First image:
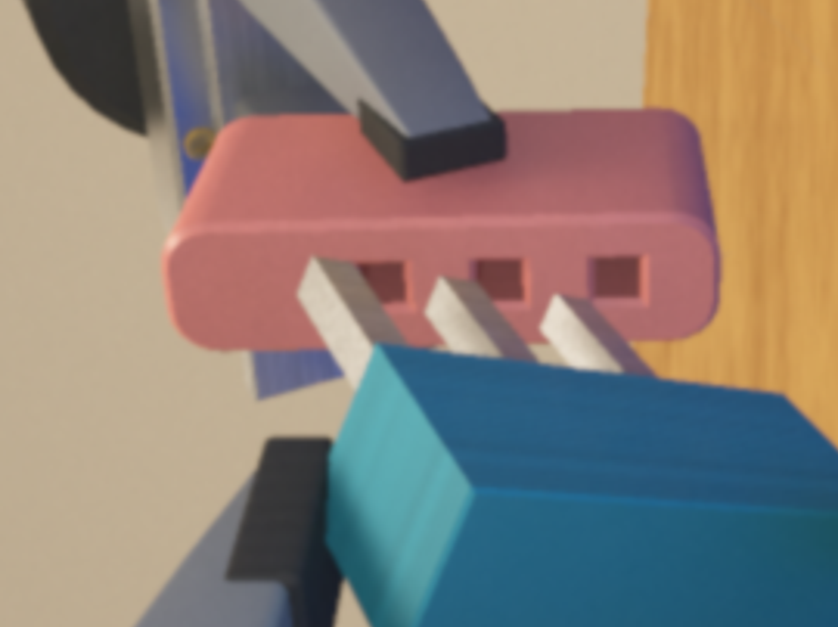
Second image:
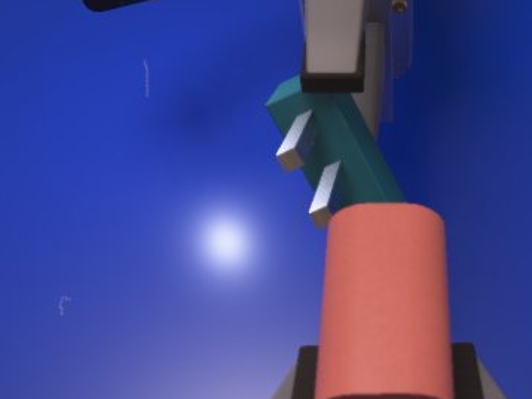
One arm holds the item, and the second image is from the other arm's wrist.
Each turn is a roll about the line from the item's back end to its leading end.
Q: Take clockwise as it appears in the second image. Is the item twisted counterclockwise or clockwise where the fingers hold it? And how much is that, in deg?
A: Counterclockwise, 26°

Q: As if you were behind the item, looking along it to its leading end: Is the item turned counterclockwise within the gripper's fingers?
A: No
